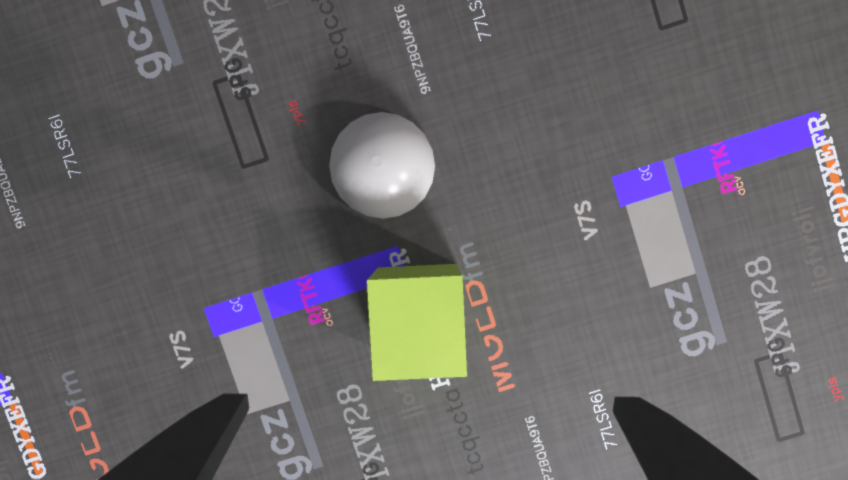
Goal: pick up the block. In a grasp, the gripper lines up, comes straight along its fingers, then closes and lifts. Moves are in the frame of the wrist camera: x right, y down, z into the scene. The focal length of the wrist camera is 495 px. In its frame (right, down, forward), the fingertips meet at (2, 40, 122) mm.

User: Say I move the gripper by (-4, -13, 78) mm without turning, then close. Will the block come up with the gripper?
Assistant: Yes.

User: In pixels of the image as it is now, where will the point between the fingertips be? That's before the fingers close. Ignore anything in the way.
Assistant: (417, 307)

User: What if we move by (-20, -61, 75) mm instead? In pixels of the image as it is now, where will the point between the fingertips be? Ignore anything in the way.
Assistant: (378, 188)

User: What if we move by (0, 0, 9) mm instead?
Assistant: (429, 389)

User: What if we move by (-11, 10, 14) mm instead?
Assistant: (388, 421)

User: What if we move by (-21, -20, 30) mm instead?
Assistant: (360, 304)
